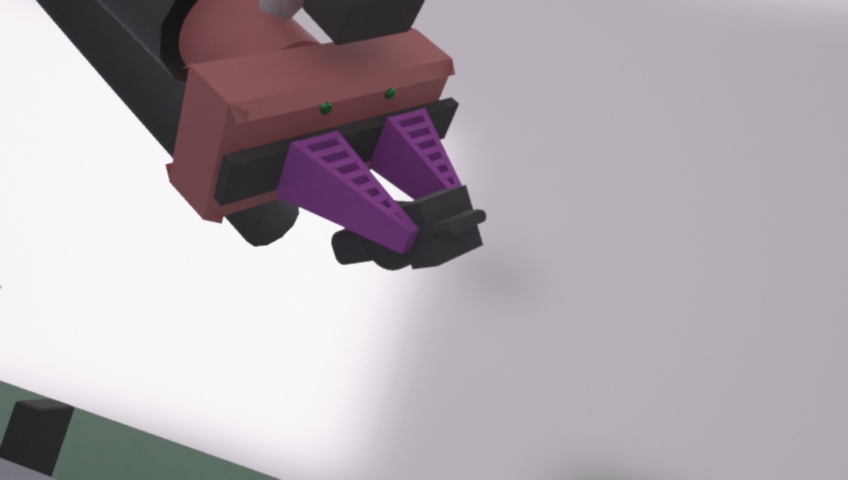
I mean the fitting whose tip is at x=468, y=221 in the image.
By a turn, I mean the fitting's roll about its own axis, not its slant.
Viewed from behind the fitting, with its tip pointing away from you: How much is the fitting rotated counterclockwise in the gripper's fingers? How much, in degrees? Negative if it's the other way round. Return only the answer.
0.0
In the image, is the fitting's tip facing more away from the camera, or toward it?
Toward
